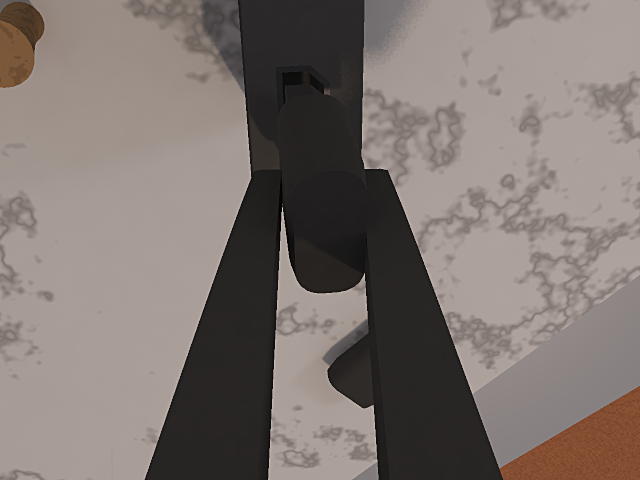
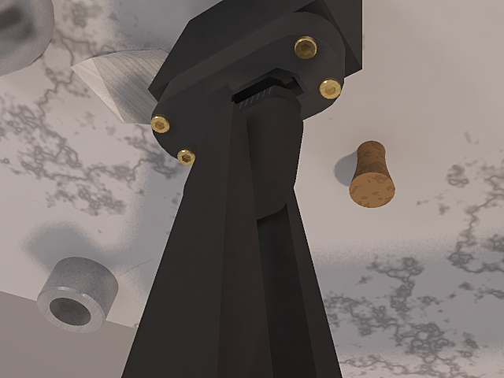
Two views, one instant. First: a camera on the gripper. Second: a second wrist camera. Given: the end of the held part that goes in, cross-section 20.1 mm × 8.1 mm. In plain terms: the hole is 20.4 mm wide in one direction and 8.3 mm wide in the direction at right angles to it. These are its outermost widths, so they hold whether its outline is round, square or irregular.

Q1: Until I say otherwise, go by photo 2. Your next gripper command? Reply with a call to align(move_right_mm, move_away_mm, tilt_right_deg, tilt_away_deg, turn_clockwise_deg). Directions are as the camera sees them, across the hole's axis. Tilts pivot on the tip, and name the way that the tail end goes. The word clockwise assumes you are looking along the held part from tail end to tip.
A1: align(0.0, 0.0, 0, 0, 0)
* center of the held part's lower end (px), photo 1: x=307, y=132
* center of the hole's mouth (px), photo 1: x=304, y=118
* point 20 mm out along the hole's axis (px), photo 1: x=314, y=163
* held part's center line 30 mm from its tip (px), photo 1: x=324, y=208
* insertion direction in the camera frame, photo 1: [-0.11, -0.55, 0.83]
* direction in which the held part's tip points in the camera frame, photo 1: [-0.11, -0.55, 0.83]
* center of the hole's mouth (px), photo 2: x=262, y=96
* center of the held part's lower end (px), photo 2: x=259, y=108
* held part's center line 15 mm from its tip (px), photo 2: x=250, y=141
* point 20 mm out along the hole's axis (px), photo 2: x=251, y=138
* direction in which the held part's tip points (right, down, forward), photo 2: [0.15, -0.62, 0.77]
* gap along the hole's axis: 6.4 mm
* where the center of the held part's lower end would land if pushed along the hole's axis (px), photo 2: x=262, y=96
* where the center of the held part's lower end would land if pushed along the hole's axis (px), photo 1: x=304, y=118
